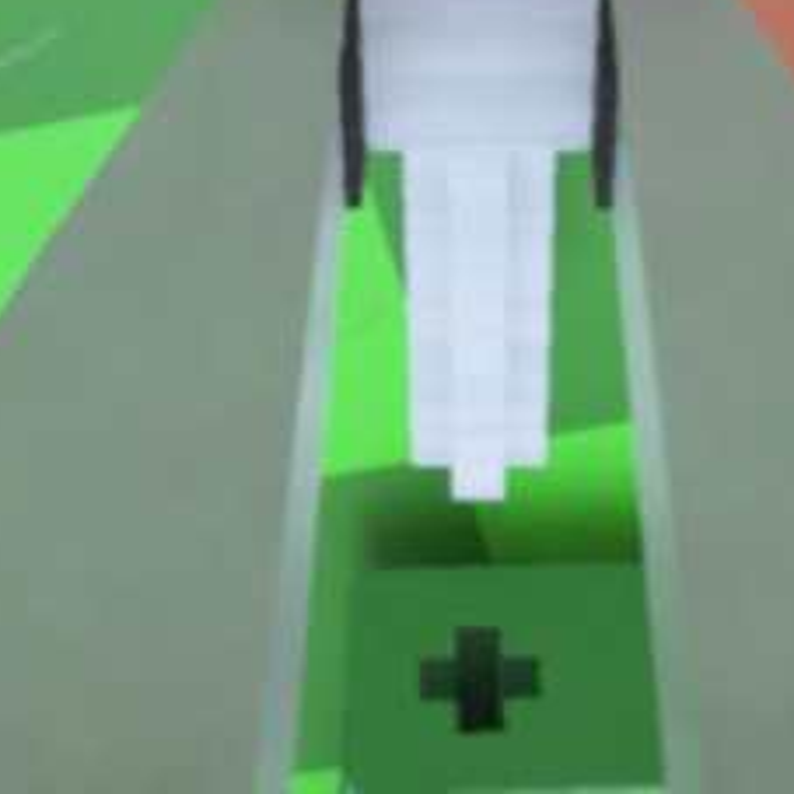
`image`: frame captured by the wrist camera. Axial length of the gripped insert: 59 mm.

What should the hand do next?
It's lined up and straight, so slide it straight in.
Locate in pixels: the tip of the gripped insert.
[478, 445]
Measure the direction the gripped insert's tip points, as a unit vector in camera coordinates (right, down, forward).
[0.00, 0.84, 0.55]
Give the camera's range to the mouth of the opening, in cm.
19.1 cm
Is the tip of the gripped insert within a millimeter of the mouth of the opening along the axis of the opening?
No
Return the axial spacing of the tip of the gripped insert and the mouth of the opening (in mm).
34.0
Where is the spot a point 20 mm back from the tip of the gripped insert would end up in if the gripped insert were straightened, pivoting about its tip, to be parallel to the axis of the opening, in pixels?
[478, 282]
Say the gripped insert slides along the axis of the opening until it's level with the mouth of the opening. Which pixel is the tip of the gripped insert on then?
[478, 676]
